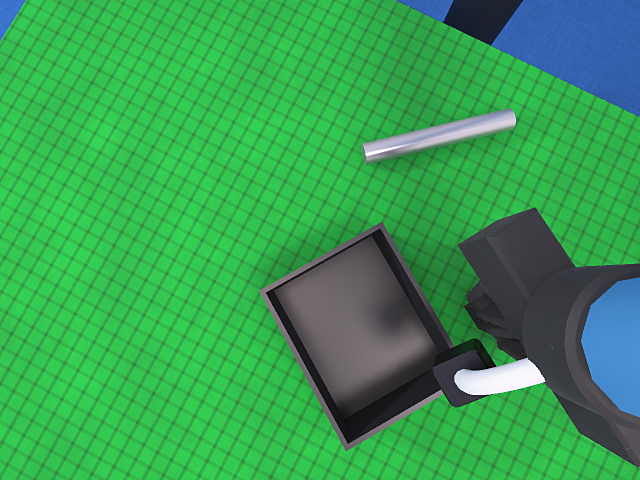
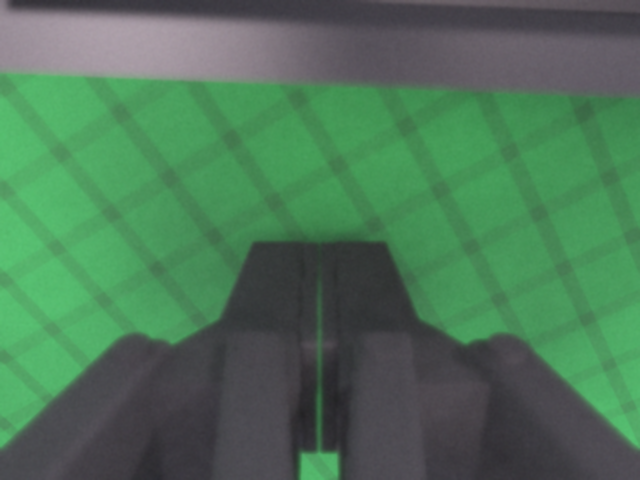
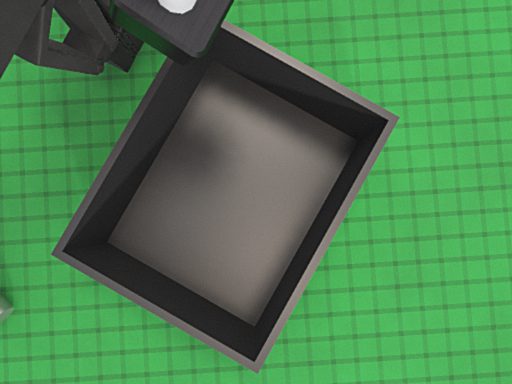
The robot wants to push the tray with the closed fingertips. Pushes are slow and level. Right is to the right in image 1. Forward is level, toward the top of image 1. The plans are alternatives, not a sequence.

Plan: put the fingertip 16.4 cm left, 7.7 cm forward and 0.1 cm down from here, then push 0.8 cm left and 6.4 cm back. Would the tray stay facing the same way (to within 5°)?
No.

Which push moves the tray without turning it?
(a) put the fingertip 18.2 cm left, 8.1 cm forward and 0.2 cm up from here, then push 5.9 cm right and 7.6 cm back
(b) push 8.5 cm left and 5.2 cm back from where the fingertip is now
(a)

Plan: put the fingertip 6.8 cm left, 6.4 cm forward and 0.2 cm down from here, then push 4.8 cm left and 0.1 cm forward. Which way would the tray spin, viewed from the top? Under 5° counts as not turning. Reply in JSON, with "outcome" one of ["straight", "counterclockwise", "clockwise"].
{"outcome": "counterclockwise"}

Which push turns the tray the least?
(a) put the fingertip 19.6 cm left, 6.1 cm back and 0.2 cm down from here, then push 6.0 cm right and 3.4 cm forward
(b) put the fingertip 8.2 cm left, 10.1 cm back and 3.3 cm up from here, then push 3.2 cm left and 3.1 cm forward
(a)

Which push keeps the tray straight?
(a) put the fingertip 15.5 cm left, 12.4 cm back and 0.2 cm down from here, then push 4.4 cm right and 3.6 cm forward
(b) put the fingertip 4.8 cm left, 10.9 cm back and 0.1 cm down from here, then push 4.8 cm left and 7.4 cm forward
(b)

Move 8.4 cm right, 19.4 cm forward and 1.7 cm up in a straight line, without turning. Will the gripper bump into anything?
No.
